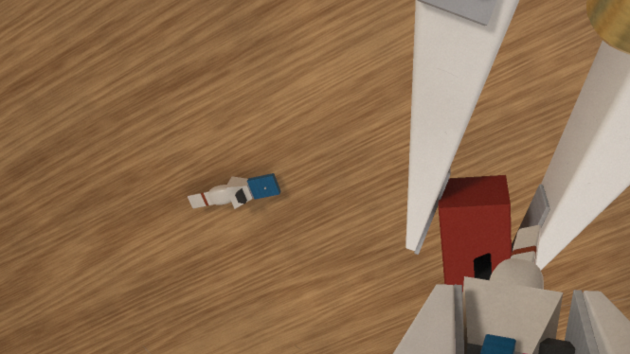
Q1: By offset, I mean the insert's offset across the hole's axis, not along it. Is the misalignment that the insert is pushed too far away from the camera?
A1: No

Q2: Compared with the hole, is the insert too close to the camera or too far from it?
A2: Too close

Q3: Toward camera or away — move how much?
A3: 31.3 mm away from the camera.

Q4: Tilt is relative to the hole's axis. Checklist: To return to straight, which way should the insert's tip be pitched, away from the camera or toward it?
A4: The tip should be pitched 7° toward the camera.

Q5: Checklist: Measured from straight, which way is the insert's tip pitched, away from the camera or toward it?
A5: The tip is pitched 7° away from the camera.

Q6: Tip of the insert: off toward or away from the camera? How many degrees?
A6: Away, 7°

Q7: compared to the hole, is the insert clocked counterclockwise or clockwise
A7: clockwise

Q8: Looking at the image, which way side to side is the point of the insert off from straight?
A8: Right

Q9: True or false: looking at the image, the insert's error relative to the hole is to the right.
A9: True

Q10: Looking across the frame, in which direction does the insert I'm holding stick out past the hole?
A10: To the right.
